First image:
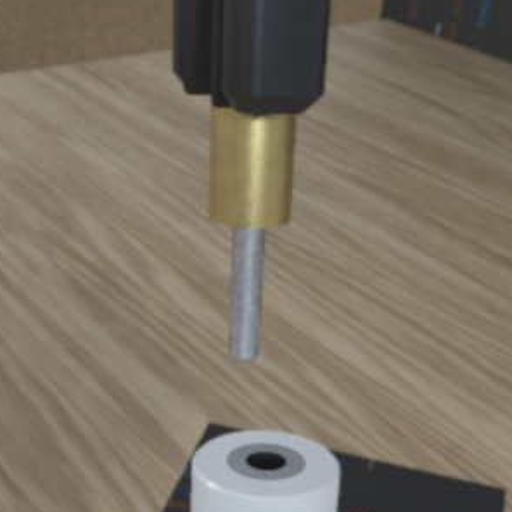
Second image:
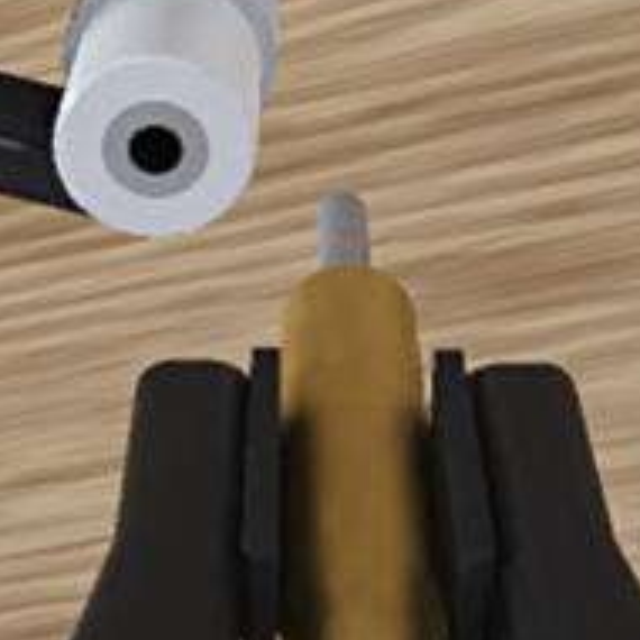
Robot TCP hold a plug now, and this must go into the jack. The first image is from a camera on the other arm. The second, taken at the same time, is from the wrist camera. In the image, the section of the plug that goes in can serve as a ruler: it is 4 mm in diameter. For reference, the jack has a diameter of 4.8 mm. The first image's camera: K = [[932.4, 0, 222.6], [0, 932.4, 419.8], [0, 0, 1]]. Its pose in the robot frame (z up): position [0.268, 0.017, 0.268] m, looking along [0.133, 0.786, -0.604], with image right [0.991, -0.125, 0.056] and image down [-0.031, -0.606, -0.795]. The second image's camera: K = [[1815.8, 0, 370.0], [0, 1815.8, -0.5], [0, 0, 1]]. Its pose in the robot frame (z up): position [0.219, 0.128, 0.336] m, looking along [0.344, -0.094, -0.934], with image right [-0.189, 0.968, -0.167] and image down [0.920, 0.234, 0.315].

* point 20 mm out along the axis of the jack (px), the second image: (136, 265)
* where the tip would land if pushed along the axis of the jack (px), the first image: (241, 404)
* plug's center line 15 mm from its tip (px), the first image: (248, 242)
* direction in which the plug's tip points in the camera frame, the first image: [-0.03, 0.90, 0.43]
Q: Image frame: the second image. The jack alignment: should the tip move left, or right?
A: left
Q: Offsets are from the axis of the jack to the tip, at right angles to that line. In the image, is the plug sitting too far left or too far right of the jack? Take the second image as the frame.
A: Right
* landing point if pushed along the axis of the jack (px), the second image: (340, 173)
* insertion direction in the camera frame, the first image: [-0.03, 0.90, 0.43]
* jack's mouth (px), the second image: (155, 149)
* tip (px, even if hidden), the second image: (342, 209)
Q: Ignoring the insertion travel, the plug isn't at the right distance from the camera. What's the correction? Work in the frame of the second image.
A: Bring it closer to the camera.
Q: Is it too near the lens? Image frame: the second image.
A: No
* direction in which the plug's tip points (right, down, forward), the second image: [-0.04, -0.36, 0.93]
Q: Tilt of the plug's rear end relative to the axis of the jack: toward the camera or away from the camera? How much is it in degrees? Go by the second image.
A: 0°
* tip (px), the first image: (243, 357)
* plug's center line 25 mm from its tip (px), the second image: (351, 376)
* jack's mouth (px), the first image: (266, 461)
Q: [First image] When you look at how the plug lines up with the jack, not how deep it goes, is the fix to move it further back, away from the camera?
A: No
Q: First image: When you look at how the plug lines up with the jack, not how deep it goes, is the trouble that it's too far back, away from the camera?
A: Yes
